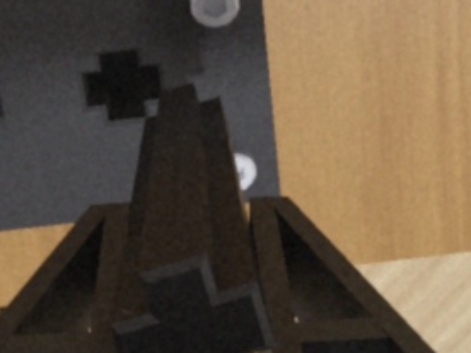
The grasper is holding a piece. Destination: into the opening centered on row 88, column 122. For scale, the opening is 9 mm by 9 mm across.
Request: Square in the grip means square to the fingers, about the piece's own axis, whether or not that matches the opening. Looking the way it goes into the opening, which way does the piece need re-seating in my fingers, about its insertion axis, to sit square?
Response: Clockwise

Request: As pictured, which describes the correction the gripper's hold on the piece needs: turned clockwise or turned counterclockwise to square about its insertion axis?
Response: It needs to be turned clockwise.

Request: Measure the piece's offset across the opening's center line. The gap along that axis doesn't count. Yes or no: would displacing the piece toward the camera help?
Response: No

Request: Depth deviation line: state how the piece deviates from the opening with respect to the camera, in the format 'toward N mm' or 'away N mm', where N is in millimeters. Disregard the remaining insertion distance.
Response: toward 1.7 mm

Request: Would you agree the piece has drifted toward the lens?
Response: Yes

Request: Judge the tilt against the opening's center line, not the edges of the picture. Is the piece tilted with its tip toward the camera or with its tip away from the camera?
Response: It's tilted 20° with its tip away from the camera.

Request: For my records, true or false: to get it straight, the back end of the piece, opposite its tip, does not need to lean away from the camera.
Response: False

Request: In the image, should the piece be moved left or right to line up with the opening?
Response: Left

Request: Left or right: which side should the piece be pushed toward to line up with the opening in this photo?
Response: left

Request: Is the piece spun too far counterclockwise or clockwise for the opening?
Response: Counterclockwise

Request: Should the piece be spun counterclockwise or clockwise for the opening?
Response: Clockwise

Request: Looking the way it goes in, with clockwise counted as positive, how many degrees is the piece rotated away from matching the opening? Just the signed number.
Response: -9
